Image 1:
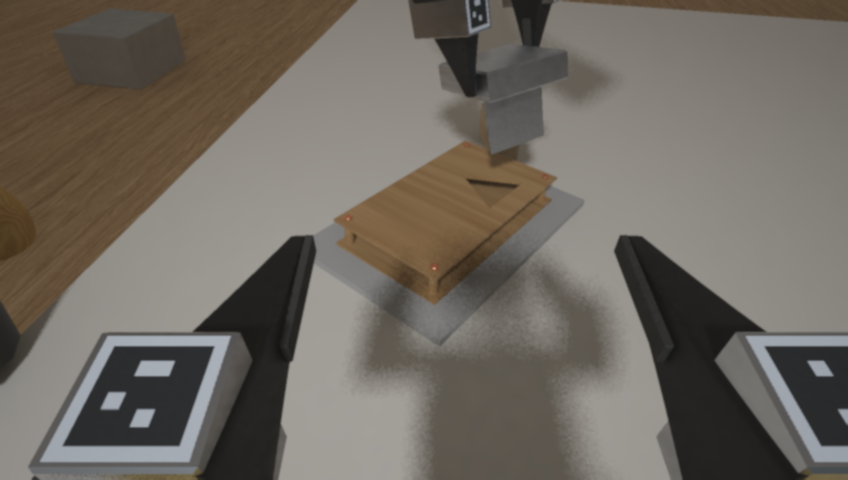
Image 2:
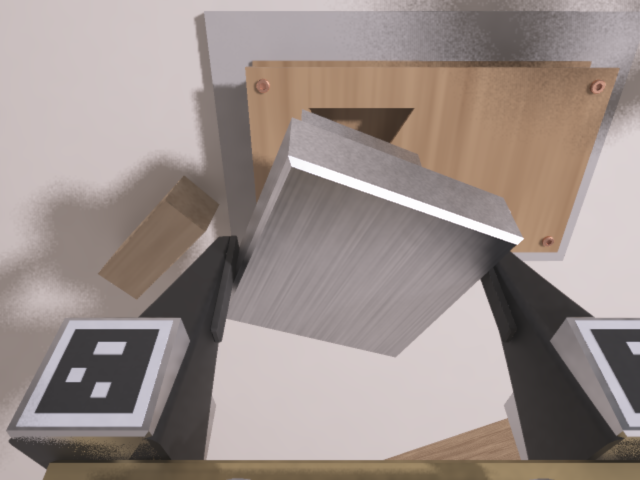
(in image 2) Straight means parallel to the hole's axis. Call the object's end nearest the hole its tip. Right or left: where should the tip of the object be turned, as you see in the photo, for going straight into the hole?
left

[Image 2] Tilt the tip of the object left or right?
Left

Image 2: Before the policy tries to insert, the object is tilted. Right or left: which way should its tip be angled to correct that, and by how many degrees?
Left, 3 degrees

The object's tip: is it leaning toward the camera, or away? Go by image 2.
toward

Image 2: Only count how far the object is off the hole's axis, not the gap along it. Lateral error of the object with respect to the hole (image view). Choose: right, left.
Left

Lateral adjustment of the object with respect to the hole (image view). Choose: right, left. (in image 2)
Right

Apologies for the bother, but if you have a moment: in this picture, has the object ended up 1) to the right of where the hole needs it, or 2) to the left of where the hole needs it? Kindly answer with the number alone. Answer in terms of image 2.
2

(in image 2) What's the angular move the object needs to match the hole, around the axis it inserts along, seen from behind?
23 degrees counterclockwise

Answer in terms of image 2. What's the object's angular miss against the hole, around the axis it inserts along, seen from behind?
23 degrees clockwise

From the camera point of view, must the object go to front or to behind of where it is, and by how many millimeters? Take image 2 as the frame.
To behind, 3.2 mm

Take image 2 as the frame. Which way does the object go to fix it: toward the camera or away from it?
Away from the camera, 3.2 mm.

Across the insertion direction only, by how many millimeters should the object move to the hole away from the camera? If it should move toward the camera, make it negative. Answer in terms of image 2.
+3.2 mm
